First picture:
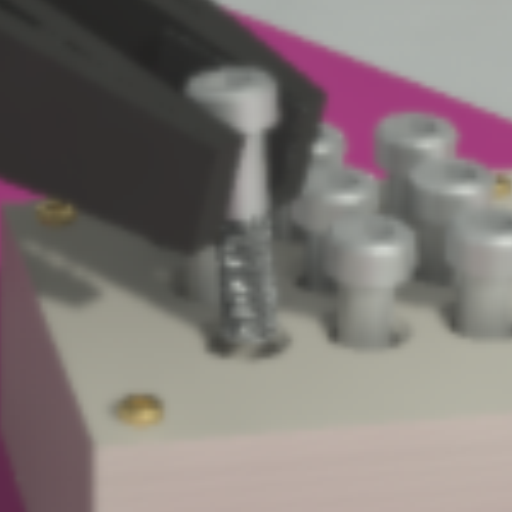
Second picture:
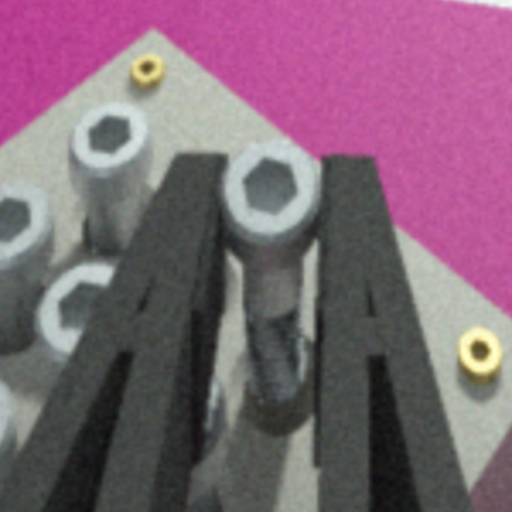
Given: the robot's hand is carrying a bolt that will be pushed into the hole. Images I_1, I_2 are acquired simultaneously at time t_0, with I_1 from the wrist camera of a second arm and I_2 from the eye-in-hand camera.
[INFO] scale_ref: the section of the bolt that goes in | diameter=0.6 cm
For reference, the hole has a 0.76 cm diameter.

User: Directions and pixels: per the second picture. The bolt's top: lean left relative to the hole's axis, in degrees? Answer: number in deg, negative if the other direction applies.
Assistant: 0
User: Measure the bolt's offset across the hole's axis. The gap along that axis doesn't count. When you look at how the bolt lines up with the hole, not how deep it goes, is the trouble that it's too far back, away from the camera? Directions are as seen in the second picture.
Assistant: Yes
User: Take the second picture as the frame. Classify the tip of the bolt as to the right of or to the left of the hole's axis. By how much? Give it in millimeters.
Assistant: Left, 0.4 mm
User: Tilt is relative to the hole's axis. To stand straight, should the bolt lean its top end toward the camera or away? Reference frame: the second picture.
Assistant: away
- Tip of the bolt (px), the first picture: (251, 333)
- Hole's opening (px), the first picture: (242, 337)
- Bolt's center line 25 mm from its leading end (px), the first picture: (230, 103)
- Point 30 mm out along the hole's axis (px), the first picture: (253, 67)
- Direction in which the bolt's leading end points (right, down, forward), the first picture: [0.09, 0.95, 0.29]
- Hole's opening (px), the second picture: (280, 383)
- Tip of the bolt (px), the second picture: (275, 370)
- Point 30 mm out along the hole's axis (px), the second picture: (275, 134)
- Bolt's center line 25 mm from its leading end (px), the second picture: (270, 203)
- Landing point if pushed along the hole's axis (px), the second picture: (275, 374)
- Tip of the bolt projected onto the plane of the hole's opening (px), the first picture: (251, 338)
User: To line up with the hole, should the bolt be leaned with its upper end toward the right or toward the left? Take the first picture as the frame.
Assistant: Its upper end should be leaned toward the right.
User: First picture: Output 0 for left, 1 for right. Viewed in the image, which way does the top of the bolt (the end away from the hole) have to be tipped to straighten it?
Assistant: 1
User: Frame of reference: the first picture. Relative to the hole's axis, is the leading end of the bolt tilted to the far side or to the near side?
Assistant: Near side
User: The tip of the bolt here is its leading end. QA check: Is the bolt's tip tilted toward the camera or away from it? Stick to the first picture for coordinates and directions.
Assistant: The tip is tilted 4° toward the camera.
